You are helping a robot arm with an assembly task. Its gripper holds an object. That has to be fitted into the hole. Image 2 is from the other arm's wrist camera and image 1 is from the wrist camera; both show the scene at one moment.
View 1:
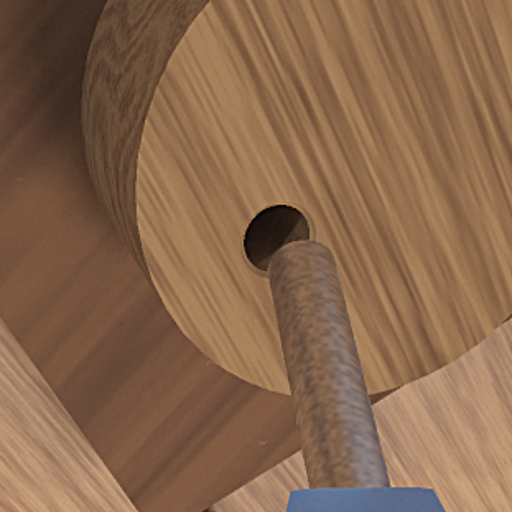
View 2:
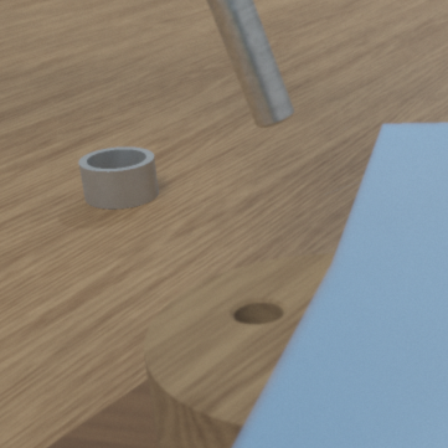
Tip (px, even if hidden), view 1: (301, 265)
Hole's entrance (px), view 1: (278, 240)
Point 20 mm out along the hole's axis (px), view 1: (324, 292)
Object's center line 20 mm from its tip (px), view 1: (324, 370)
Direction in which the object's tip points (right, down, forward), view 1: [-0.12, -0.77, 0.63]
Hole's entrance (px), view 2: (258, 310)
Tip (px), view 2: (276, 120)
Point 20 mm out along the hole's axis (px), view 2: (251, 225)
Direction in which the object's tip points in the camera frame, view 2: [0.32, 0.83, 0.45]
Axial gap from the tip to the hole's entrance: 37.4 mm
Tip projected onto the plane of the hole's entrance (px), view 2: (286, 279)
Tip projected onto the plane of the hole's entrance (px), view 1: (214, 167)

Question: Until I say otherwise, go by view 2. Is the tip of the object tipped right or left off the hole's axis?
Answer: Right

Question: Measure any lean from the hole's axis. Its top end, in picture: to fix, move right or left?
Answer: right

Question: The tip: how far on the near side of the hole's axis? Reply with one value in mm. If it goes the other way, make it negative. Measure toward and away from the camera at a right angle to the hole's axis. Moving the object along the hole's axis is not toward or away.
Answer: -14.7

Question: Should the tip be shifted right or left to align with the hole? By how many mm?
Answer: 6.8 mm left

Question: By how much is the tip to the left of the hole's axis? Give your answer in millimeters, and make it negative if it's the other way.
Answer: -6.8

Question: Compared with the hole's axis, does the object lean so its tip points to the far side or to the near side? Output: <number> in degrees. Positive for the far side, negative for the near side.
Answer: -4

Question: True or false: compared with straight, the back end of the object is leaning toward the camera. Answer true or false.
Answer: false
